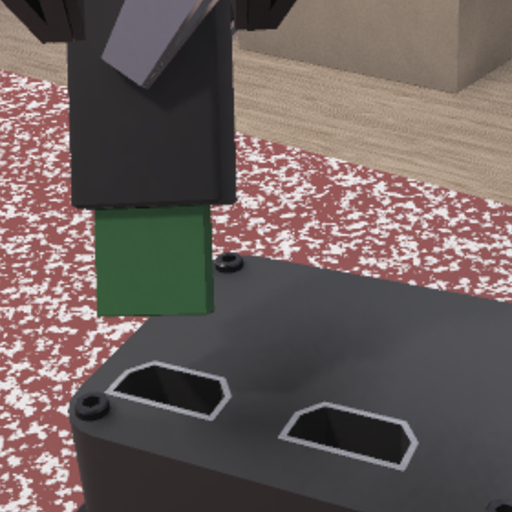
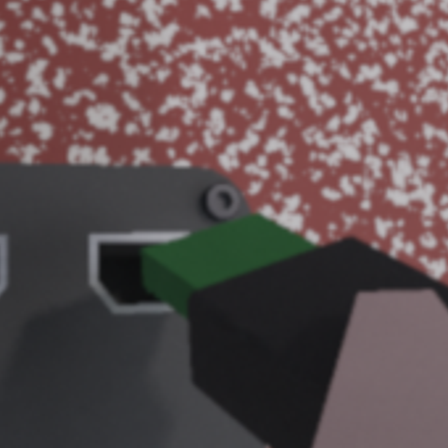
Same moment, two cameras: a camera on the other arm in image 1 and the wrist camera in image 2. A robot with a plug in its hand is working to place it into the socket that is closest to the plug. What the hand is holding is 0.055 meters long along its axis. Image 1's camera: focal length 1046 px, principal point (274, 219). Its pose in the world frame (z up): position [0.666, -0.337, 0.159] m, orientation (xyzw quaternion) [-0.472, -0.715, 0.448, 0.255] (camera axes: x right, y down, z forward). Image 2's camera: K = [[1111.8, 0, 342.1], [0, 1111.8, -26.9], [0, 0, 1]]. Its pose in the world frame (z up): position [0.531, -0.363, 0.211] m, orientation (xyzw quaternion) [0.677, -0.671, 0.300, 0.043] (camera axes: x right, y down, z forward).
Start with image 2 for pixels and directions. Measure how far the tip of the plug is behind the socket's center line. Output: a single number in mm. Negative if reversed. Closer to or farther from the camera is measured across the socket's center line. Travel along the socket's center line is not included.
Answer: 1
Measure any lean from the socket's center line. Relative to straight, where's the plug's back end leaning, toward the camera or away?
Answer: It's leaning away from the camera.
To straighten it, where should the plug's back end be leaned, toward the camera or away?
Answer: It should be leaned toward the camera.
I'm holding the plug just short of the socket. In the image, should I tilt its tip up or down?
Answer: Down
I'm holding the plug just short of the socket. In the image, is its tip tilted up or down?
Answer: Up
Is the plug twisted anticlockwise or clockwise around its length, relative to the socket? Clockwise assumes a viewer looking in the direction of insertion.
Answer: anticlockwise
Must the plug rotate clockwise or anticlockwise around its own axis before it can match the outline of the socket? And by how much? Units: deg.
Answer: clockwise, 15 degrees
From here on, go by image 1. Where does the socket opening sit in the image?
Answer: (173, 387)
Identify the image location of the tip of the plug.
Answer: (159, 314)
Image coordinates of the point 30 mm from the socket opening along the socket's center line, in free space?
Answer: (153, 228)
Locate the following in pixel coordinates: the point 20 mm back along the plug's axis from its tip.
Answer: (155, 188)
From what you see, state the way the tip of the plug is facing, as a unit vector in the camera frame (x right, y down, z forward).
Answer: [0.03, 1.00, -0.02]
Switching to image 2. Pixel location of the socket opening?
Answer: (160, 272)
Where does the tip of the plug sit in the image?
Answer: (202, 258)
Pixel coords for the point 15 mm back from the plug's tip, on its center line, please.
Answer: (265, 299)
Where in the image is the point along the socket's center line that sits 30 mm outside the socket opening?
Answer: (243, 241)
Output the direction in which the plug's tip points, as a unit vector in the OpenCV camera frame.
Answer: [-0.61, -0.14, 0.78]
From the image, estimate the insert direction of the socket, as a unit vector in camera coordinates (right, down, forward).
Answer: [-0.46, 0.34, 0.82]
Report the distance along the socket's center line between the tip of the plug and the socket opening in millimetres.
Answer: 14 mm
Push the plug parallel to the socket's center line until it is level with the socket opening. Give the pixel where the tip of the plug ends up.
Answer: (166, 272)
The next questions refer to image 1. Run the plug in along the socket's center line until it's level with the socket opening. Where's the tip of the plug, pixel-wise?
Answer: (168, 386)
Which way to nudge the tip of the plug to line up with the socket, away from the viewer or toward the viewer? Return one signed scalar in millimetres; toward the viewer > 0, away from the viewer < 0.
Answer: 1
